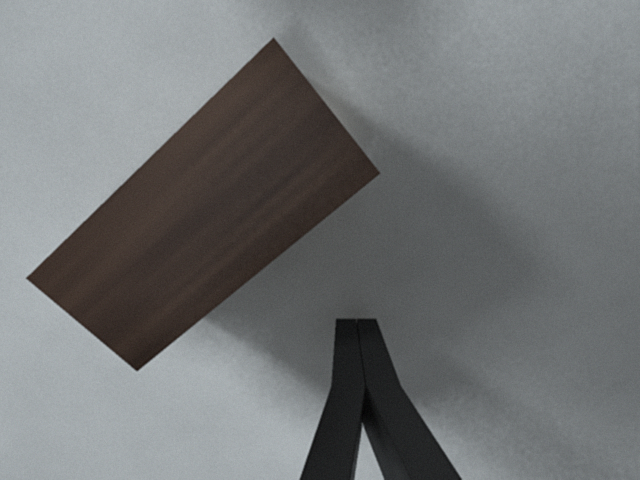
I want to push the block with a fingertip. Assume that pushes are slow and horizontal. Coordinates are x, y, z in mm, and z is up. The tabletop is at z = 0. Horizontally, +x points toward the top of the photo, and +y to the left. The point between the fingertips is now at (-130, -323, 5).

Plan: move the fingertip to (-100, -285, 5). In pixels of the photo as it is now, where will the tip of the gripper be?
(202, 228)

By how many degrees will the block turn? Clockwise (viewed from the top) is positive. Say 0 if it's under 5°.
32
